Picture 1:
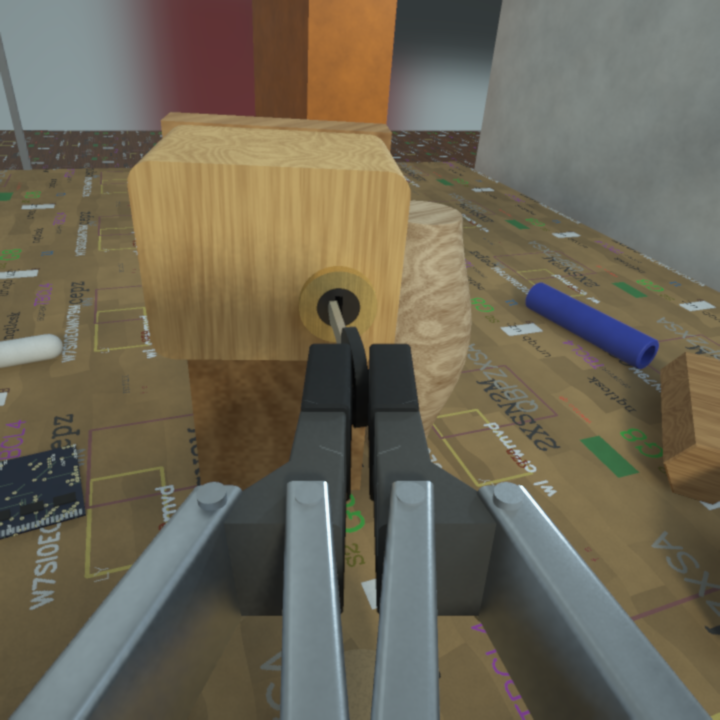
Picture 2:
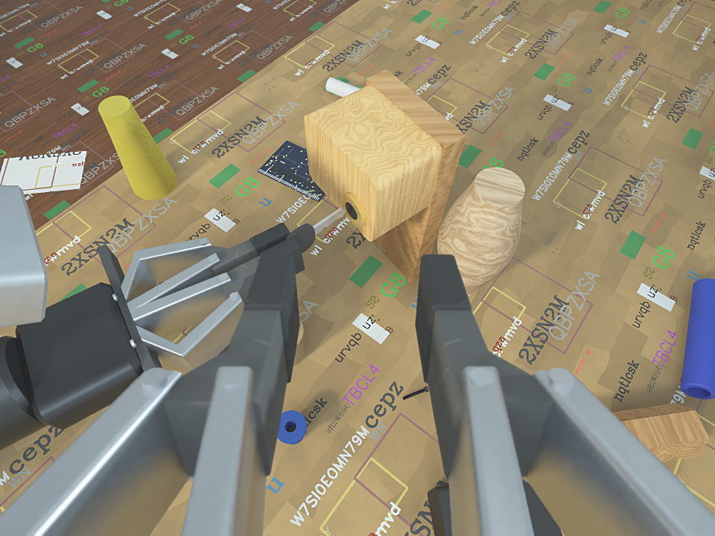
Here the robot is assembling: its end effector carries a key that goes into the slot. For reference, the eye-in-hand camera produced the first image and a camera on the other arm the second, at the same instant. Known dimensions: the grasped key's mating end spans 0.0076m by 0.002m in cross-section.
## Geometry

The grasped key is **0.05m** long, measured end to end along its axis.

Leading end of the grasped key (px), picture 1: [331, 308]
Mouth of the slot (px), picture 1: [338, 308]
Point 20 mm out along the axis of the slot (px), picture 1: [342, 340]
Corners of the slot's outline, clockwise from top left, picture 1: [335, 296], [343, 296], [341, 319], [333, 319]
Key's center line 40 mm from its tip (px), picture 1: [355, 380]
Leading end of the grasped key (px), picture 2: [344, 209]
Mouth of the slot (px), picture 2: [351, 211]
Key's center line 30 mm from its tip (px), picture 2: [310, 233]
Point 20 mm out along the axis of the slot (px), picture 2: [327, 225]
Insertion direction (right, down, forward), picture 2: [0.80, -0.51, 0.32]
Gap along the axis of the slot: 3.9 mm
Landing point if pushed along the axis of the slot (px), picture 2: [349, 207]
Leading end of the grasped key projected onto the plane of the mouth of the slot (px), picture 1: [331, 302]
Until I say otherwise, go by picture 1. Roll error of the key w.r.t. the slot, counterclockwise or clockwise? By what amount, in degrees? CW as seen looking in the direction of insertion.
Counterclockwise, 3.8°
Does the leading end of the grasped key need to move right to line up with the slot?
Yes
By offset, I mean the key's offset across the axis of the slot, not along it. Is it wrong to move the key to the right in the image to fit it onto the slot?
No
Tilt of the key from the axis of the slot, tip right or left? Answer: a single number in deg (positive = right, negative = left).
-5.7
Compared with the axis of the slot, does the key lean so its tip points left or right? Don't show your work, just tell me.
Left
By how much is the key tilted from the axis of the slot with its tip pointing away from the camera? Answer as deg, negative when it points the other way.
0.4
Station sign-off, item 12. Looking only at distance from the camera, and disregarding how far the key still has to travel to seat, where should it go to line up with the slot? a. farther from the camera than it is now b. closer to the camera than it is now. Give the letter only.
a
